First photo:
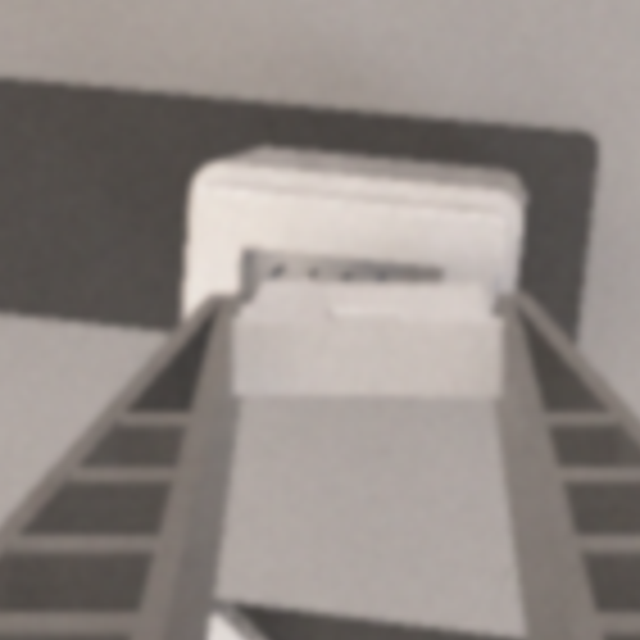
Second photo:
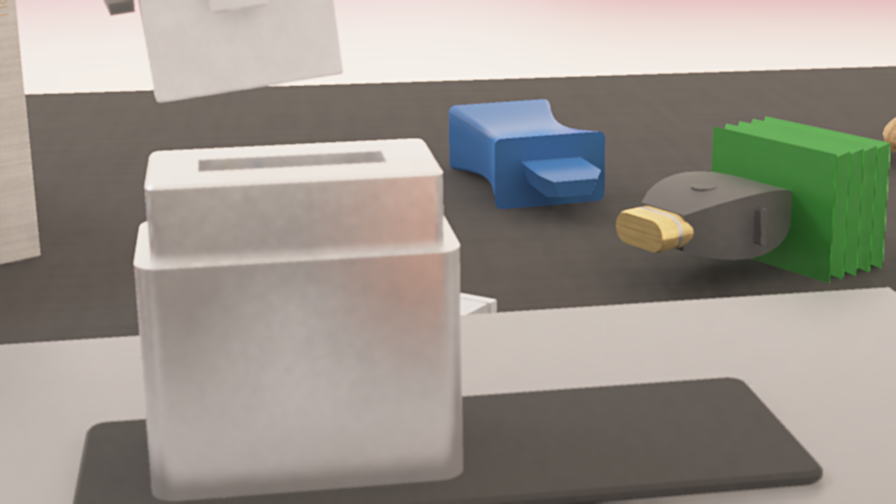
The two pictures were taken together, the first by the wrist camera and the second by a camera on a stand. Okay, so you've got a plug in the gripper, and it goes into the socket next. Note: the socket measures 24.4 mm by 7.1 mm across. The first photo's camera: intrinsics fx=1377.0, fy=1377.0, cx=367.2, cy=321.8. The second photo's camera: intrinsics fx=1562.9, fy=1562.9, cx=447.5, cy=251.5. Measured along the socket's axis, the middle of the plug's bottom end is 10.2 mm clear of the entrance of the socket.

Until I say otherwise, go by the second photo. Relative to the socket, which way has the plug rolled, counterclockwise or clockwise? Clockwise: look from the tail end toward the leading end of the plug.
counterclockwise
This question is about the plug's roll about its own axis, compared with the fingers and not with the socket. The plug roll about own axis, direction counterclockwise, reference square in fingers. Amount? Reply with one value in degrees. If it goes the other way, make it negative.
0
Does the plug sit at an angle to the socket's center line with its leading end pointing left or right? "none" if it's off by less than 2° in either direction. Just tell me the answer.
right
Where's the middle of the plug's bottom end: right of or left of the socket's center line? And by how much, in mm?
left, 5.1 mm
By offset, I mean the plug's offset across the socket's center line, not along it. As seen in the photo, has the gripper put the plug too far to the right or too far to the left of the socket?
It has put it too far to the left.
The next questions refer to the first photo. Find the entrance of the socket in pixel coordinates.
(339, 286)
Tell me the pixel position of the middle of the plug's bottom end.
(371, 312)
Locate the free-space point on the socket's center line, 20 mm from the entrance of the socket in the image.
(313, 316)
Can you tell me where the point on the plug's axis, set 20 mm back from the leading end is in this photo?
(367, 352)
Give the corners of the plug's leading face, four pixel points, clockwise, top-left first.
(262, 281), (479, 282), (478, 342), (263, 340)
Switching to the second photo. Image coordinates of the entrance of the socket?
(291, 161)
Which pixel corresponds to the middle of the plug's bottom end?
(248, 84)
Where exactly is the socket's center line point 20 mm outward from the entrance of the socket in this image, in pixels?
(284, 8)
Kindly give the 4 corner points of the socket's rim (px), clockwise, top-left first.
(198, 159), (381, 150), (387, 162), (197, 172)
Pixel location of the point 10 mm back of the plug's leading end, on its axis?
(236, 7)
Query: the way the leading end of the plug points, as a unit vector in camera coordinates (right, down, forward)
[0.12, 0.95, 0.29]
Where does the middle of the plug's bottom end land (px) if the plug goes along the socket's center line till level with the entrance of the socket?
(252, 161)
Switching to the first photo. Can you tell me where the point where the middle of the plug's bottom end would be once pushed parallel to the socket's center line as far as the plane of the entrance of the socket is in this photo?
(380, 296)
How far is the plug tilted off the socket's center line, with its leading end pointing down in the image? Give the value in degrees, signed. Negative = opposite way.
-1
